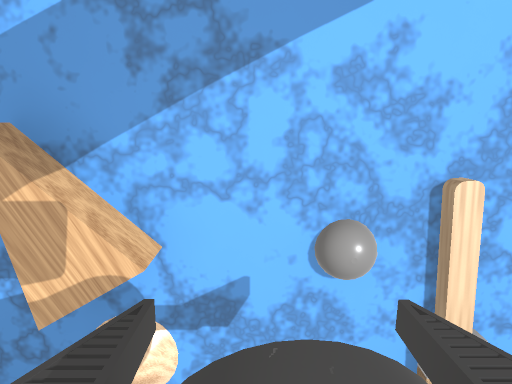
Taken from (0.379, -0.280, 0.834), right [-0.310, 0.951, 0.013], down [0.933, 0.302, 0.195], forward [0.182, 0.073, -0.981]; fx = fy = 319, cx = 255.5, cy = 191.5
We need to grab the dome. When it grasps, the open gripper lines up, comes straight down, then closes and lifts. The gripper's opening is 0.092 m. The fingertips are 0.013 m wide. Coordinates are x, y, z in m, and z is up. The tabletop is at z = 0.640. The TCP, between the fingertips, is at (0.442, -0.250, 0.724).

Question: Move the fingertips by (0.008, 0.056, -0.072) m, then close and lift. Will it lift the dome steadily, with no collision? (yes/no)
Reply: no
